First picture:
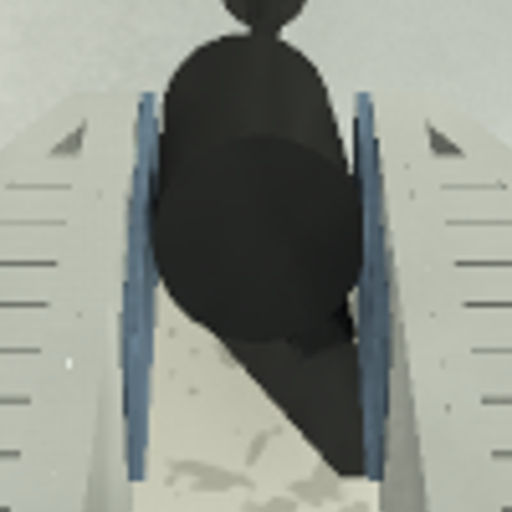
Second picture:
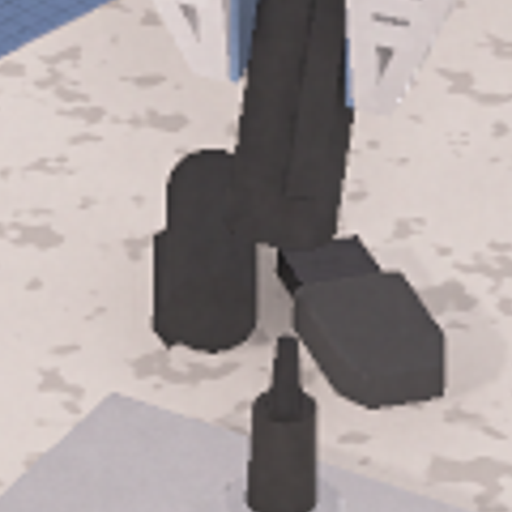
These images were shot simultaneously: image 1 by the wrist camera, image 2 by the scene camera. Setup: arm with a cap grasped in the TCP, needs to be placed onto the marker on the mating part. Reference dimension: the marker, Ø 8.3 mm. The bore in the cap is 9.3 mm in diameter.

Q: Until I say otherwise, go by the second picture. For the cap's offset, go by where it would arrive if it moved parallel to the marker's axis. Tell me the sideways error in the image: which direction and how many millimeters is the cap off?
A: Left, 1 mm
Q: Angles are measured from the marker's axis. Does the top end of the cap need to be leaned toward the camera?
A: Yes
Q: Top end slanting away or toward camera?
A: away
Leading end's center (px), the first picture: (246, 115)
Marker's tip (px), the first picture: (264, 32)
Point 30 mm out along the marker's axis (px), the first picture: (266, 216)
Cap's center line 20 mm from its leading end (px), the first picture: (253, 183)
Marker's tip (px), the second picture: (287, 341)
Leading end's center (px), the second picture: (279, 230)
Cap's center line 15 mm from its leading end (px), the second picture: (298, 104)
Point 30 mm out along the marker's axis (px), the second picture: (296, 113)
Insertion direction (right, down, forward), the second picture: [-0.03, 0.85, 0.52]
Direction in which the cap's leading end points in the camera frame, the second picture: [-0.14, 0.94, 0.32]
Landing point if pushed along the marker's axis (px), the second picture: (275, 339)
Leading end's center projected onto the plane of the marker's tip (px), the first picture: (247, 34)
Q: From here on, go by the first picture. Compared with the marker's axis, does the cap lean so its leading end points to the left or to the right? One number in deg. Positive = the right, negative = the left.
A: -1.6
